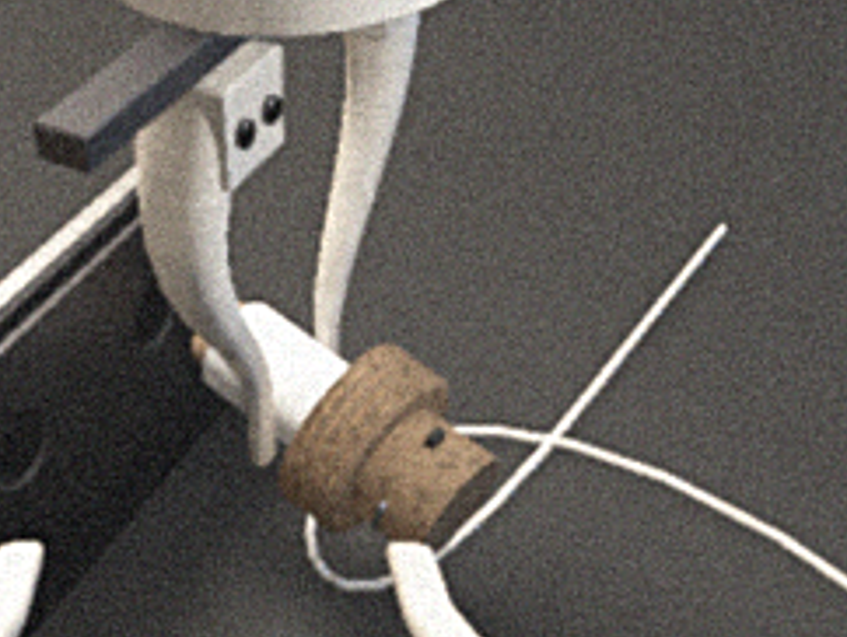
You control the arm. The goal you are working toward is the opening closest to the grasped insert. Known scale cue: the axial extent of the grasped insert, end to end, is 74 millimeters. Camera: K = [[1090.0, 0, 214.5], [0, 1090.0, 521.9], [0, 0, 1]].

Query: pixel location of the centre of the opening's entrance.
(154, 313)

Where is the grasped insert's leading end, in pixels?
(216, 330)

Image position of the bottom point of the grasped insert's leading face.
(198, 359)

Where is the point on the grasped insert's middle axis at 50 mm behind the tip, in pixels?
(374, 448)

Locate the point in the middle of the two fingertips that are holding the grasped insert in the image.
(295, 420)

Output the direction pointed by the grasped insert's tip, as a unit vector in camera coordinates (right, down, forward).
[-0.71, -0.60, 0.37]

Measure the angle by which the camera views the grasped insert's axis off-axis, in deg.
62°

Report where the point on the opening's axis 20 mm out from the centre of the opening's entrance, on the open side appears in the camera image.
(222, 336)

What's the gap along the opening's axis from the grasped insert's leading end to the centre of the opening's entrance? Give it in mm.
19 mm

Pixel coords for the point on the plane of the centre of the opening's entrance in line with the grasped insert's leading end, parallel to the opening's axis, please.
(152, 308)

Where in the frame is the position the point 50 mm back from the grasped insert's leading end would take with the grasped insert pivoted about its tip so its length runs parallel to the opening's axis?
(405, 395)

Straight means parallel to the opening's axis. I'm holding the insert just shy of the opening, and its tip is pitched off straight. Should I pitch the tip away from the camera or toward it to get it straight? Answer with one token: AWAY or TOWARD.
TOWARD

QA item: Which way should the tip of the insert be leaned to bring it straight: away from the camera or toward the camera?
The tip should be leaned 3° toward the camera.

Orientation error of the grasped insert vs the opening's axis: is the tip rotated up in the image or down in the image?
up
